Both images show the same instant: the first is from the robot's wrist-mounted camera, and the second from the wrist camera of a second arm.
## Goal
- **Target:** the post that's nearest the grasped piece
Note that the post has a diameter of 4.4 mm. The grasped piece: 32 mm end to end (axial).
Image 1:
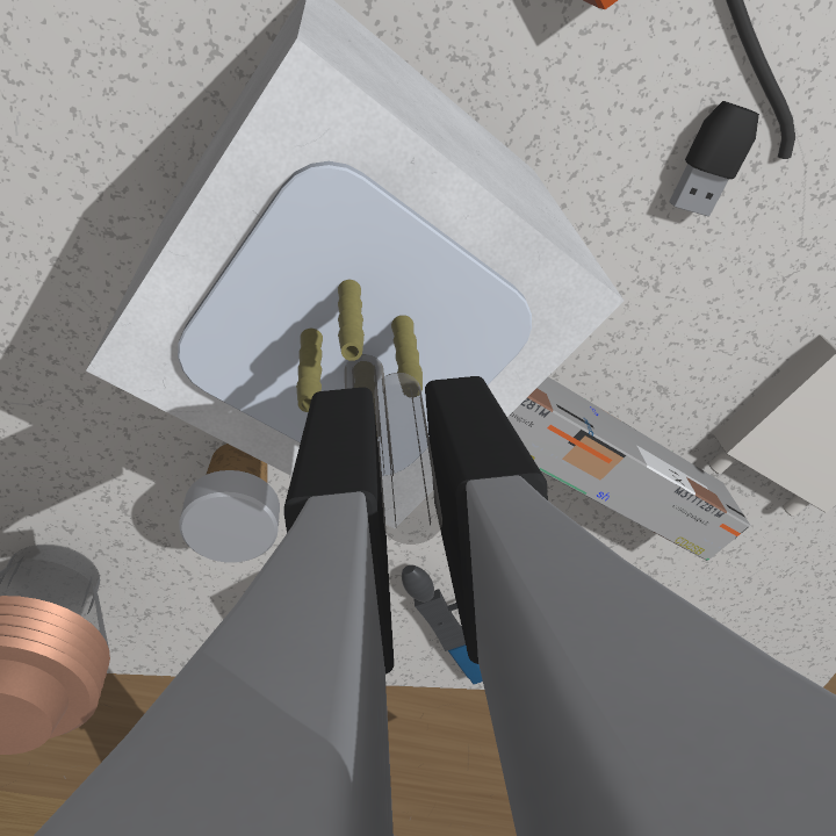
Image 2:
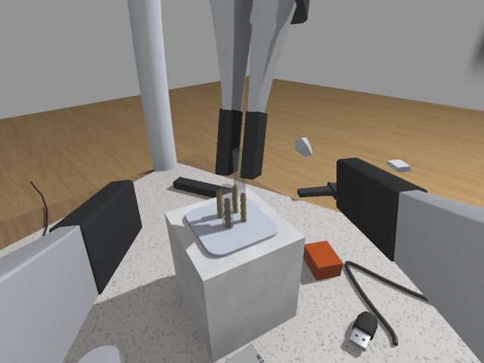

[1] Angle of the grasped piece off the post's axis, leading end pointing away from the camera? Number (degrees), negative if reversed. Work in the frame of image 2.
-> 0
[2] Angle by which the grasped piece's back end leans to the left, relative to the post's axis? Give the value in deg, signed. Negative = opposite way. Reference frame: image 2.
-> 0
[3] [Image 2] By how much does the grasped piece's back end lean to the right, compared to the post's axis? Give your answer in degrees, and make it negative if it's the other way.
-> 0
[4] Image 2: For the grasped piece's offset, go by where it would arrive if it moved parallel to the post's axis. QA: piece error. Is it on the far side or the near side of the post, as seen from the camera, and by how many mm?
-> Far side, 1 mm
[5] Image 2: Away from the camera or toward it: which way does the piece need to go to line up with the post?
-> toward
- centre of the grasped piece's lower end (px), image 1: x=397, y=391
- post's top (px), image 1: x=412, y=389
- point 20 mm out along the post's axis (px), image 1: x=424, y=464
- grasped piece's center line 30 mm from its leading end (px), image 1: x=412, y=513
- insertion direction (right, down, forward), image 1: [-0.09, -0.58, 0.81]
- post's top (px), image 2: x=243, y=194
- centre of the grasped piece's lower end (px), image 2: x=239, y=193
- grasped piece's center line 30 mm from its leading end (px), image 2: x=238, y=152
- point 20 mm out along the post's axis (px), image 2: x=242, y=167
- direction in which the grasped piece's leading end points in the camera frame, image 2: [0.02, 0.87, 0.49]
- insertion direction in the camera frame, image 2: [0.01, 0.87, 0.49]
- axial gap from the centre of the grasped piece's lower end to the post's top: 0 mm
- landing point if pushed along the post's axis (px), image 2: x=239, y=193
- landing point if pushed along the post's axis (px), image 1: x=397, y=390
